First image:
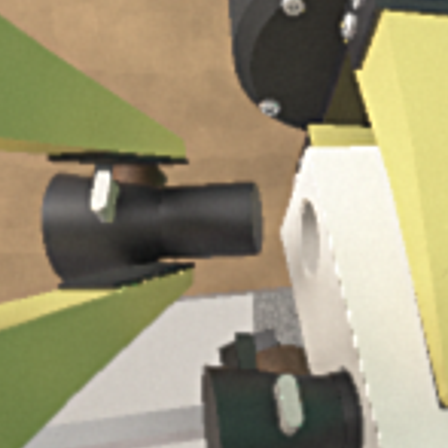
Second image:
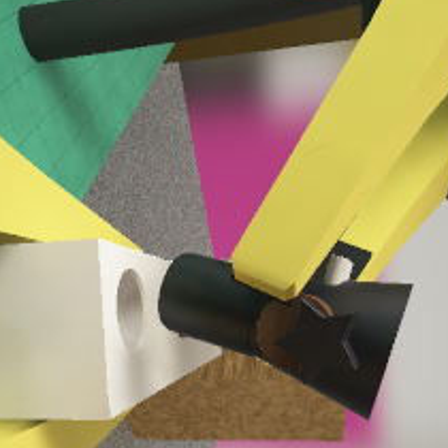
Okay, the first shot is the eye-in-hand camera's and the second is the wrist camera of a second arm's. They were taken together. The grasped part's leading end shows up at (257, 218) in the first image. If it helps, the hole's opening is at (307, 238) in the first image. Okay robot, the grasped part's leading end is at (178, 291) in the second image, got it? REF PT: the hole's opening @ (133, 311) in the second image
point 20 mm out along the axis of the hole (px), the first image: (211, 244)
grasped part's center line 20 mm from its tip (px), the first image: (160, 223)
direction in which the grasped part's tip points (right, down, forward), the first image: [1.00, -0.04, -0.09]
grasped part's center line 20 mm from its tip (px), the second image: (277, 320)
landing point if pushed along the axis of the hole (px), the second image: (125, 293)
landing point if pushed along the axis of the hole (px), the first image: (307, 215)
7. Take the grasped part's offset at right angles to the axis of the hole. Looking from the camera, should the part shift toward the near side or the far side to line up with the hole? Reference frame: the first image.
Far side
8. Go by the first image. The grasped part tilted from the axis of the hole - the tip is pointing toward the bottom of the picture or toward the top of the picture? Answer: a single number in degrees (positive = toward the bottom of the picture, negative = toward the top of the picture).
0
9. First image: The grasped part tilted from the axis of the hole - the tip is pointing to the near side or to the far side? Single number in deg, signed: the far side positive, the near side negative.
-21
